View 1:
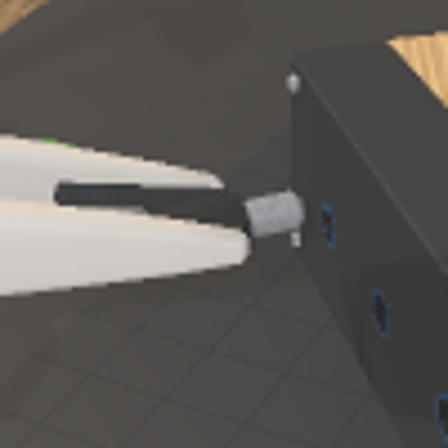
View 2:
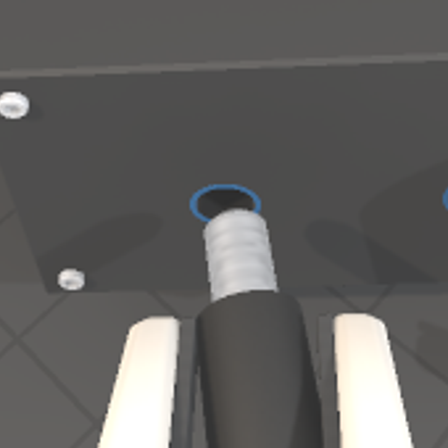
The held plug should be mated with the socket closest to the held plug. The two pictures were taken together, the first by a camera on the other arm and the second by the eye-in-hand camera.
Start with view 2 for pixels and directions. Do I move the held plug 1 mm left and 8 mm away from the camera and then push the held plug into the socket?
Not yet. Swing the held plug's back end 8 deg left, pivoting on its leading end. Then make that move, and push it straight in.
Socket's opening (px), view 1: [328, 226]
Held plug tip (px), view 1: [298, 207]
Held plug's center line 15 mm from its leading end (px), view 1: [236, 222]
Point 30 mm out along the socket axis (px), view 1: [200, 247]
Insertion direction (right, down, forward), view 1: [0.93, -0.15, 0.34]
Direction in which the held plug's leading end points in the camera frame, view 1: [0.86, -0.21, 0.45]
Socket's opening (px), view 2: [225, 205]
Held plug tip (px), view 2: [234, 221]
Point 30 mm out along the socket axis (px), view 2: [219, 419]
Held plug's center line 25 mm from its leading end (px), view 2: [262, 409]
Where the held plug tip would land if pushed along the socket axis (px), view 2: [235, 174]
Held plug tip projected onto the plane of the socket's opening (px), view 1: [330, 202]
